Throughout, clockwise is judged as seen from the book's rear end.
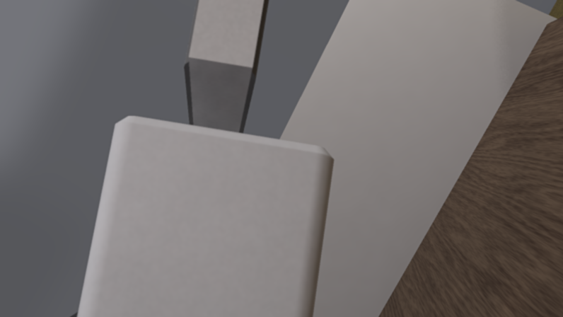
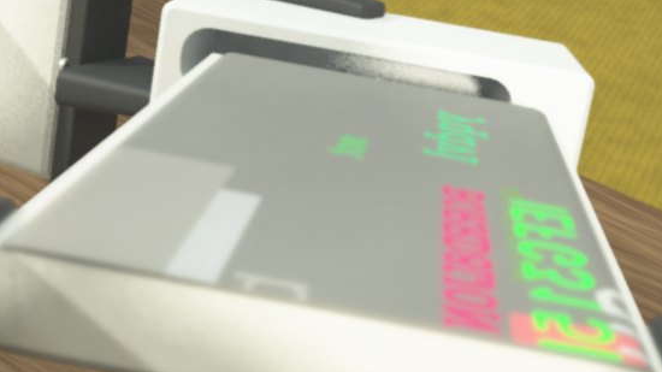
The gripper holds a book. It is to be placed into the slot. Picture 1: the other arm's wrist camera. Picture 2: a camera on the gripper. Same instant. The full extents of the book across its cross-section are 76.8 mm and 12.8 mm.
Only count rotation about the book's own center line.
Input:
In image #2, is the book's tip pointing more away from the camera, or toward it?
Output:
Away
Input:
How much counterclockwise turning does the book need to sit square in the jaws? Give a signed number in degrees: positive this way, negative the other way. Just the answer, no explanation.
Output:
0
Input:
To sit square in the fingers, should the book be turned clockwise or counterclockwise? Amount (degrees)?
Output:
0°
